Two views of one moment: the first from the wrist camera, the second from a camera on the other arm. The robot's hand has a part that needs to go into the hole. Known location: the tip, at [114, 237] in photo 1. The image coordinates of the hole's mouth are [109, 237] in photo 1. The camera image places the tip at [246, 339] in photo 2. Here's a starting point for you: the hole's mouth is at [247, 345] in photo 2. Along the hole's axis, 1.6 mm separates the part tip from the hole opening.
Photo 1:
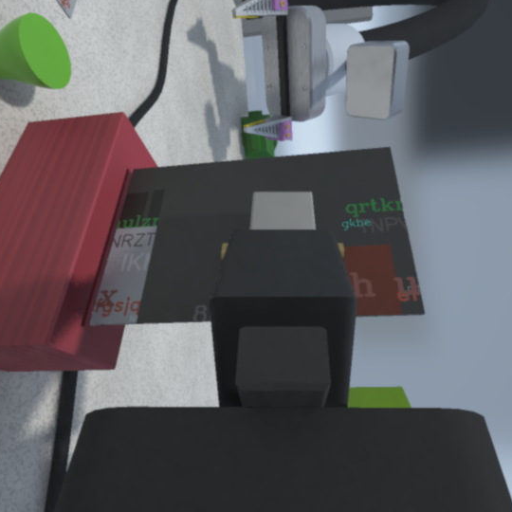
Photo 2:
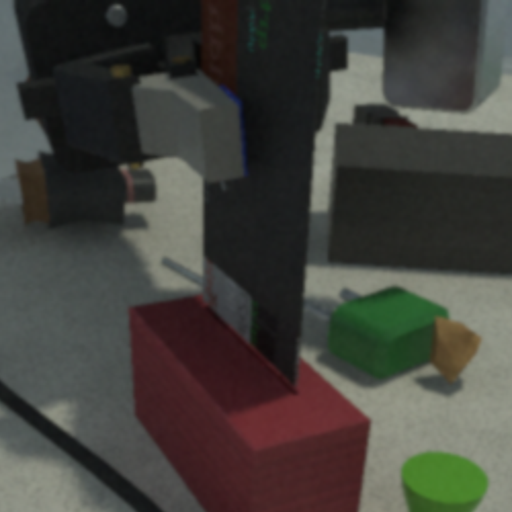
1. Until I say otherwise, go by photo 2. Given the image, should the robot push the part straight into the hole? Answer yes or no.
Yes. It's lined up and straight, so slide it straight in.
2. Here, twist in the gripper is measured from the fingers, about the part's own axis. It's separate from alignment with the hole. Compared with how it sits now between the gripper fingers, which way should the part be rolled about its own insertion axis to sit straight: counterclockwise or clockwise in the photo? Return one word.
clockwise
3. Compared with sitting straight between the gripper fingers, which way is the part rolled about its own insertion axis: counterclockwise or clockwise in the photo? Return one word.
counterclockwise
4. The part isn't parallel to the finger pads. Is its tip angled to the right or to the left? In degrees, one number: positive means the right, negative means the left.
-7
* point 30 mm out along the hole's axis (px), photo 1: [204, 231]
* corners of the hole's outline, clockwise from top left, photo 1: [127, 169], [129, 172], [86, 324], [82, 322]
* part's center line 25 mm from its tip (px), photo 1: [193, 232]
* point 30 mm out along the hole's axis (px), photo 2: [250, 234]
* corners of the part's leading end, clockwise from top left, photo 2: [204, 301], [207, 301], [295, 384], [291, 384]
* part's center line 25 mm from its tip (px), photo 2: [249, 248]
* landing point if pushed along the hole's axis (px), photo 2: [246, 345]
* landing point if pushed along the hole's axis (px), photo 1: [109, 237]
